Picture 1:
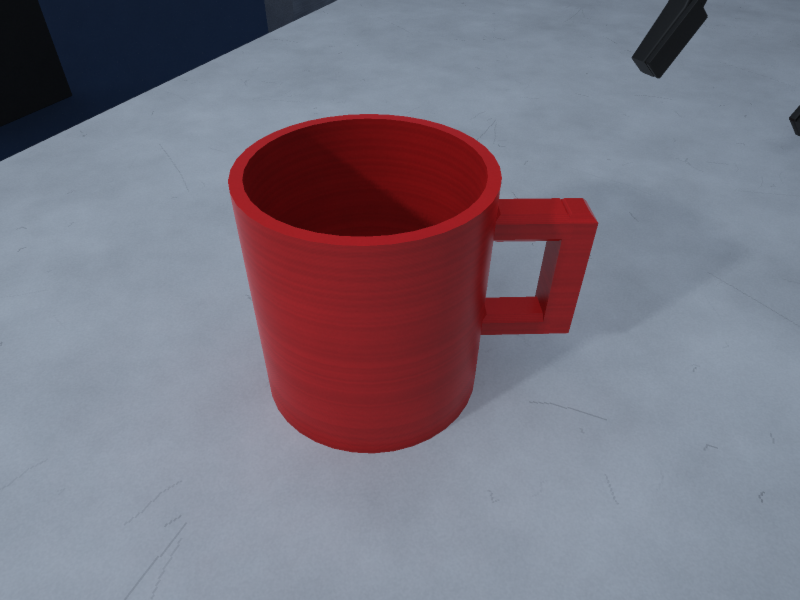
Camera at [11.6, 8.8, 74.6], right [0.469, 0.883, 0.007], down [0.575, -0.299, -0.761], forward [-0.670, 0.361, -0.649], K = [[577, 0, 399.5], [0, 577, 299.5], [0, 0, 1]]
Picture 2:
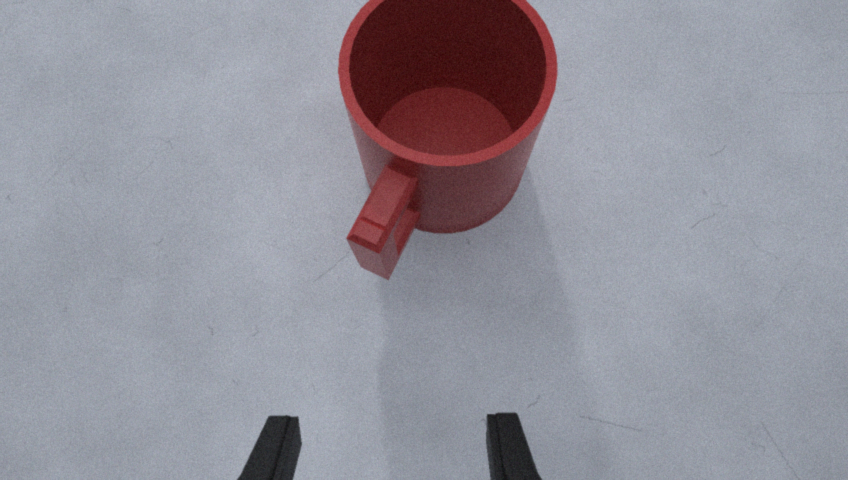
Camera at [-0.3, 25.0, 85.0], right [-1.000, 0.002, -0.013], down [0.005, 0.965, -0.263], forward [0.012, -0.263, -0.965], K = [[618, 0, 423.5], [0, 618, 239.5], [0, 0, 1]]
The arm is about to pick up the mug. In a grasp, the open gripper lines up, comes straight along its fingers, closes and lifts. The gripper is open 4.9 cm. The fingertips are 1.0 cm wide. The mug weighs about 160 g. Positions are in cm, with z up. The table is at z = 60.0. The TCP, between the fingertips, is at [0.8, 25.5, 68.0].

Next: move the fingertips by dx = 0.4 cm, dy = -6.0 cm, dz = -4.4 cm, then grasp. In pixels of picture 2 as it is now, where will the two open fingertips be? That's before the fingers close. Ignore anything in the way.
[322, 250] and [459, 248]

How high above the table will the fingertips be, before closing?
3.6 cm

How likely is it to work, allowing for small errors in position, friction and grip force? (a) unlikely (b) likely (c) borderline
b

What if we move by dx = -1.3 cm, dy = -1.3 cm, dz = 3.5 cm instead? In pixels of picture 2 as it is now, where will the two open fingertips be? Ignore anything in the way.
[332, 373] and [560, 370]

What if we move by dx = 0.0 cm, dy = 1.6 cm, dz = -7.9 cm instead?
[340, 466] and [469, 464]

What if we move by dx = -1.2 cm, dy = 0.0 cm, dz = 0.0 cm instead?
[344, 429] and [529, 427]

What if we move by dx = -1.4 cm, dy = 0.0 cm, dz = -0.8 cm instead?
[358, 428] and [536, 426]

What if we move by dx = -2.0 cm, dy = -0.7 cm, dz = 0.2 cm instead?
[377, 401] and [563, 399]

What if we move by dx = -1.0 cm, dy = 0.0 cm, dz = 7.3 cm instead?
[264, 445] and [593, 442]
